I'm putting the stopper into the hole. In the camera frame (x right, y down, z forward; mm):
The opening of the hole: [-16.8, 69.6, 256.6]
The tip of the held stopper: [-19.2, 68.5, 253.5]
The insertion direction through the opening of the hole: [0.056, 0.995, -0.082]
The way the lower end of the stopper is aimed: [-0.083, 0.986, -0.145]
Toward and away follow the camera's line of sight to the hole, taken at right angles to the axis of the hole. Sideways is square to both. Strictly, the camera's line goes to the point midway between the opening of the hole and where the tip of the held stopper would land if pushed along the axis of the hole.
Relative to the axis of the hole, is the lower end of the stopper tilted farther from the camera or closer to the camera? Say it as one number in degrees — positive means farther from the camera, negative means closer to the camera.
-3
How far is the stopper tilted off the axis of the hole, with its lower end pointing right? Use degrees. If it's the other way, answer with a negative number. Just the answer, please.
-8
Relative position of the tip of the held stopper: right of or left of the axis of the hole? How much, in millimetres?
left, 2.6 mm
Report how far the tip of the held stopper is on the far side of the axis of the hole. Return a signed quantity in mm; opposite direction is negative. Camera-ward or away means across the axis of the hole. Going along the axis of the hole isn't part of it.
-2.9
